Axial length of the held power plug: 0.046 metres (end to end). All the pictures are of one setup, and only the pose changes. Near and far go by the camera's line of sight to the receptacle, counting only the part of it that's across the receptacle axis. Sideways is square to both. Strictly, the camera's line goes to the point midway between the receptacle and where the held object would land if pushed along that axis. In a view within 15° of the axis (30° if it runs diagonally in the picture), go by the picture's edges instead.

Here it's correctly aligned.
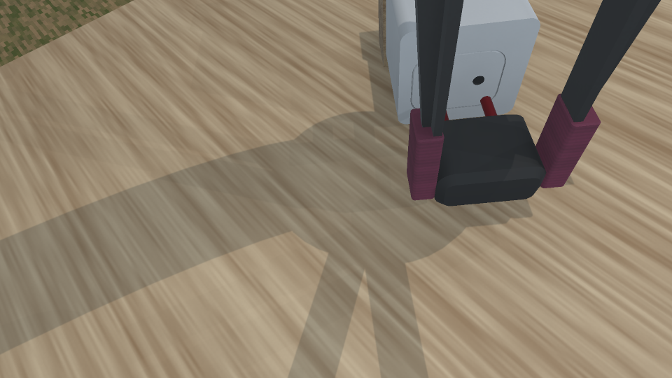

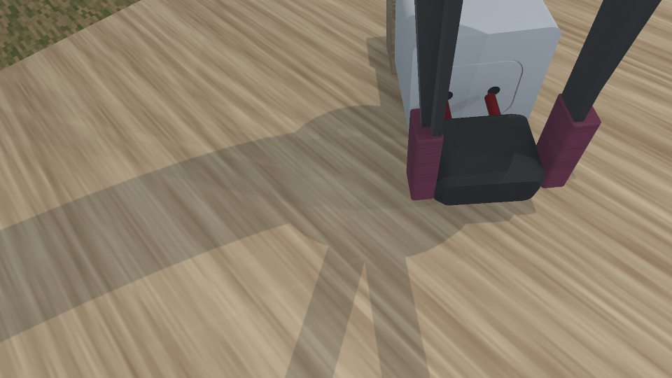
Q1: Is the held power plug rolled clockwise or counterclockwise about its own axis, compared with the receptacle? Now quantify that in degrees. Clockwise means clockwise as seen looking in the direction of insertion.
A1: 0°
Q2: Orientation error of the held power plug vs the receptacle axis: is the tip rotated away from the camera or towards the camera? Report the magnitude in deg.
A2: Towards, 2°

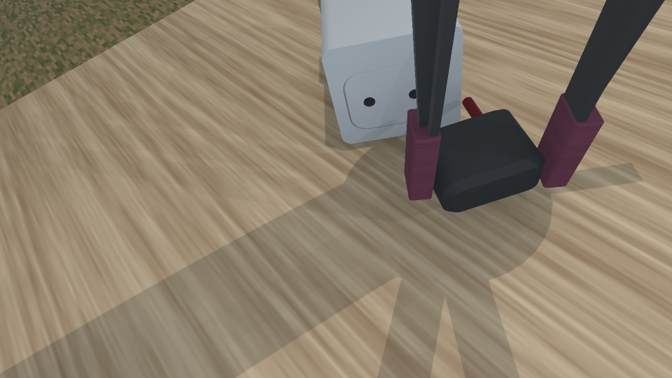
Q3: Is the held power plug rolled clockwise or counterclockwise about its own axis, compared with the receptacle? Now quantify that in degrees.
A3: 0°
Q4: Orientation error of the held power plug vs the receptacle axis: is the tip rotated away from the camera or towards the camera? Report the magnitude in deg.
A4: Towards, 4°
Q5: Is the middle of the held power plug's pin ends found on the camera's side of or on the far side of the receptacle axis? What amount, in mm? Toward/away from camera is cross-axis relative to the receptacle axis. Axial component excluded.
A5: Far side, 9.1 mm

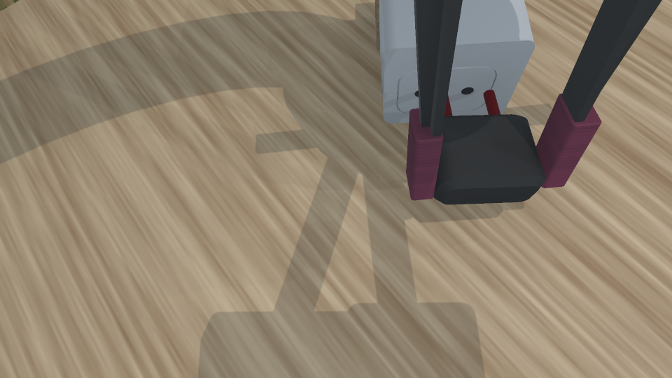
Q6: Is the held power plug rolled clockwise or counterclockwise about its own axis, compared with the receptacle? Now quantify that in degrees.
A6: Clockwise, 7°
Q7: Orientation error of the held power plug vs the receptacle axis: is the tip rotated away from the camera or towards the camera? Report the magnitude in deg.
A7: Away, 2°
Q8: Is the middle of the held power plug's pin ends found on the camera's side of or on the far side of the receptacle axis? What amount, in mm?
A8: Camera's side, 1.5 mm

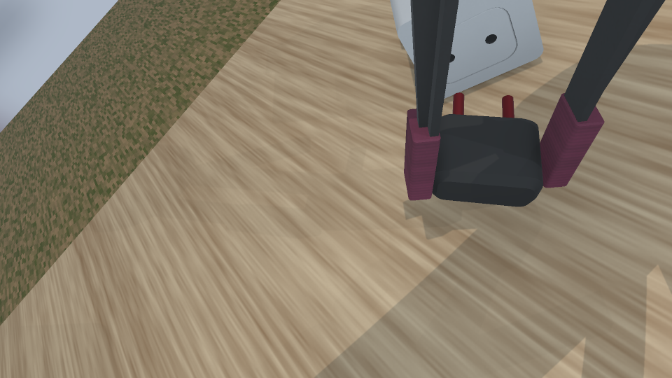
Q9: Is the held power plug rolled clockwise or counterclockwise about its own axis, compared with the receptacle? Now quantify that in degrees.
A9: Clockwise, 25°
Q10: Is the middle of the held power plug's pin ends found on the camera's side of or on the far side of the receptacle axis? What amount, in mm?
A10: Camera's side, 1.2 mm

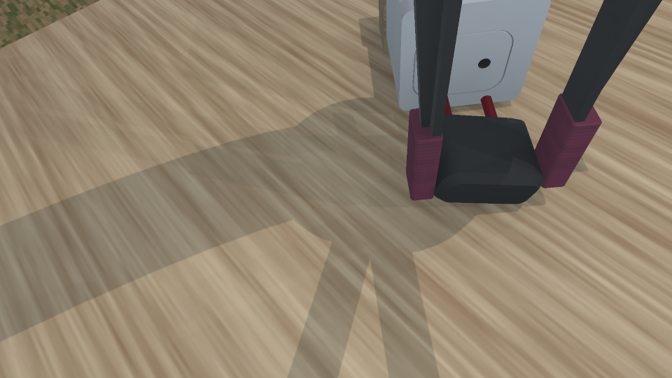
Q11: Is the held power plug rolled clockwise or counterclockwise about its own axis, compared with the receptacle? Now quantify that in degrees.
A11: Clockwise, 14°
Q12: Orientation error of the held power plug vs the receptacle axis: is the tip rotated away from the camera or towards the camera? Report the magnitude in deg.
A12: Towards, 4°
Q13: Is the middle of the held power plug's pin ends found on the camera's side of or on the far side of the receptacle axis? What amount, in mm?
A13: Far side, 6.9 mm

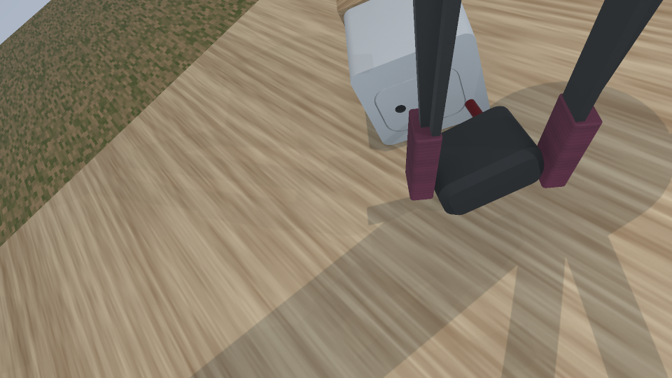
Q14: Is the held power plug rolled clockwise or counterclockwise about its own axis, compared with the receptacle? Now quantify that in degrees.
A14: Counterclockwise, 2°
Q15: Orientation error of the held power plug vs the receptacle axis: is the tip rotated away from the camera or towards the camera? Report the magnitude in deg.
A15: Away, 7°
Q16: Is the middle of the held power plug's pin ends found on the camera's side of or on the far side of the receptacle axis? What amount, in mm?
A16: Camera's side, 3.1 mm

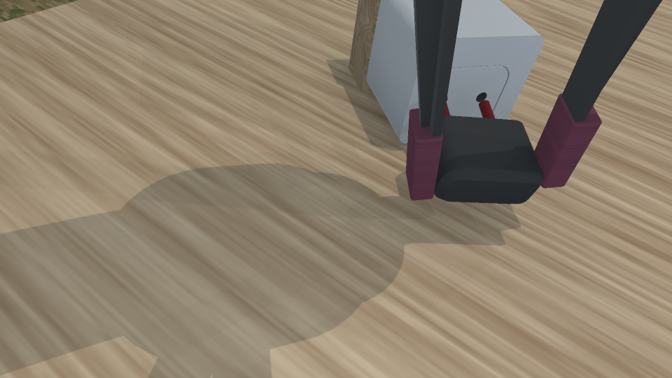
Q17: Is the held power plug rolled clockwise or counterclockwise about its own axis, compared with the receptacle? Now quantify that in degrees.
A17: 0°
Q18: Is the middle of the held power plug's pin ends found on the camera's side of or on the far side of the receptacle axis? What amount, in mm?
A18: Camera's side, 3.7 mm
